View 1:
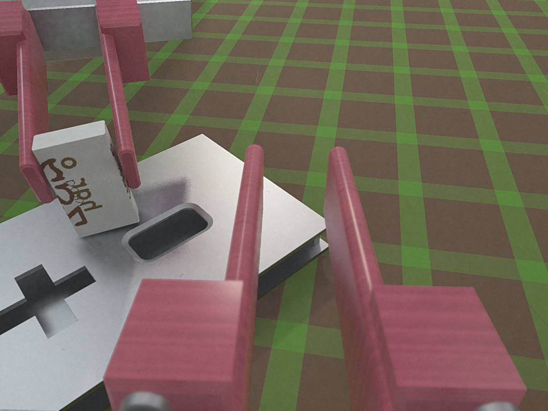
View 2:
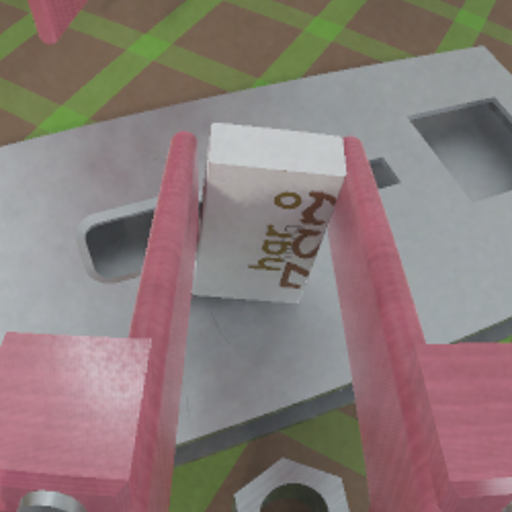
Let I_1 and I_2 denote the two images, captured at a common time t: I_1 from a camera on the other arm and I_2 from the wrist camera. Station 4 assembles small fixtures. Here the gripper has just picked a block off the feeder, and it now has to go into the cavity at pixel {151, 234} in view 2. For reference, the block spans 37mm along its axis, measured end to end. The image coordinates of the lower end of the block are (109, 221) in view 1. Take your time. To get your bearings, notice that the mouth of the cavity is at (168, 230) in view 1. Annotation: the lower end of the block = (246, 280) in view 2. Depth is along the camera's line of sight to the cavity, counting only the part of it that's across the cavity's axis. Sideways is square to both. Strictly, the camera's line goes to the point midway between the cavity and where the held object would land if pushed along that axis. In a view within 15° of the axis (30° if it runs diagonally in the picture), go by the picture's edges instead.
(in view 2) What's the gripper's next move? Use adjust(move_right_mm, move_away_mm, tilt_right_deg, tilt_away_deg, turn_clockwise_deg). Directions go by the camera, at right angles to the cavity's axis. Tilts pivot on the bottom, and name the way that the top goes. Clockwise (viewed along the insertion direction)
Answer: adjust(-19.6, 11.4, -3, 0, -23)
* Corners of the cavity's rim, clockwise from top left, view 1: (123, 238), (189, 203), (211, 223), (144, 261)
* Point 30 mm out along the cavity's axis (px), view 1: (151, 162)
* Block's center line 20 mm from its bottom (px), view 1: (89, 179)
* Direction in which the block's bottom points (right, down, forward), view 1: [0.07, 0.74, 0.67]
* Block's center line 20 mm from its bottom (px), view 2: (261, 218)
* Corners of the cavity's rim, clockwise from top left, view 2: (80, 224), (200, 193), (225, 244), (98, 279)
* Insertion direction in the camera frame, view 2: [-0.06, 0.62, 0.78]
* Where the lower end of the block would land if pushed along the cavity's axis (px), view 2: (245, 282)
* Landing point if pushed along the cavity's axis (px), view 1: (109, 223)
